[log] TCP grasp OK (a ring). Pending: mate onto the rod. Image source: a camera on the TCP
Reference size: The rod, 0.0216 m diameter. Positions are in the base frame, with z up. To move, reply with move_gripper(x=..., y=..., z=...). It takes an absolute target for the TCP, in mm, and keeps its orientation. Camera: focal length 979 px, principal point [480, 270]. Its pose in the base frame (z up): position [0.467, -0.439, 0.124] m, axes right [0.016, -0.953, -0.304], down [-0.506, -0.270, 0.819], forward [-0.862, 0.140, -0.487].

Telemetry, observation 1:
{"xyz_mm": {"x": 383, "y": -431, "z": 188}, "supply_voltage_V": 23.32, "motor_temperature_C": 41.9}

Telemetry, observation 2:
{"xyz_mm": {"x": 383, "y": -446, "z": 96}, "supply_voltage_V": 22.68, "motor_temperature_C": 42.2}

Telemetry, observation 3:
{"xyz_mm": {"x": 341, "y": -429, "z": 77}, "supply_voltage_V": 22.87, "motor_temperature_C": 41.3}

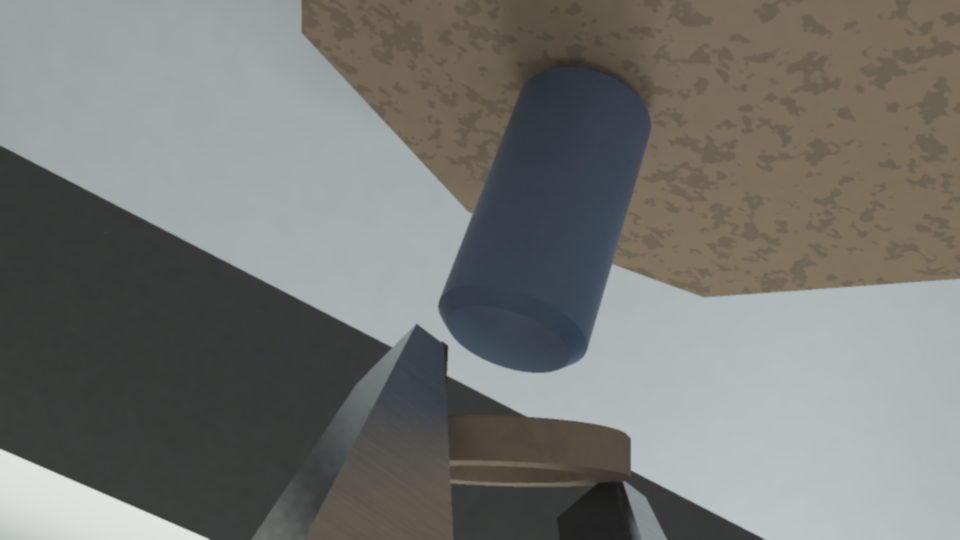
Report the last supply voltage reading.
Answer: 22.87 V

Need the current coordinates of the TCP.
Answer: {"x": 341, "y": -429, "z": 77}

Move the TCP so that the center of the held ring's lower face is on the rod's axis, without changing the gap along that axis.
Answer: move_gripper(x=345, y=-426, z=77)

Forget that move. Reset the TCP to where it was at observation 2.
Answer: move_gripper(x=383, y=-446, z=96)
